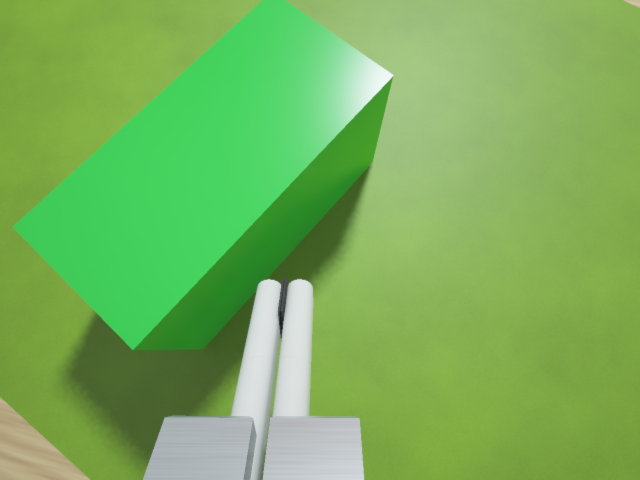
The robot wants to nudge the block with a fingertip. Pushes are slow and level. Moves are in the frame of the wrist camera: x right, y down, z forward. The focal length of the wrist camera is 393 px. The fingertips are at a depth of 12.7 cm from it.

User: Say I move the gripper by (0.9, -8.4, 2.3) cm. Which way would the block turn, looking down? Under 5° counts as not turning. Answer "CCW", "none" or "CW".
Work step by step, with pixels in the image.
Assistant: The push goes from (286, 293) to (315, 66).
In the image, it goes mostly up.
The center of mass is at (234, 187). Projected to the push's height, it's at (215, 153).
The push's line passes right of the center of mass.
Pushing up, right of the center of mass, turns it counterclockwise.
Answer: CCW

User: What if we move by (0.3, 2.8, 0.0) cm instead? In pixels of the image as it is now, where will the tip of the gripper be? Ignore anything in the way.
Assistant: (294, 380)

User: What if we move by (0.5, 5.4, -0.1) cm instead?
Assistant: (301, 462)
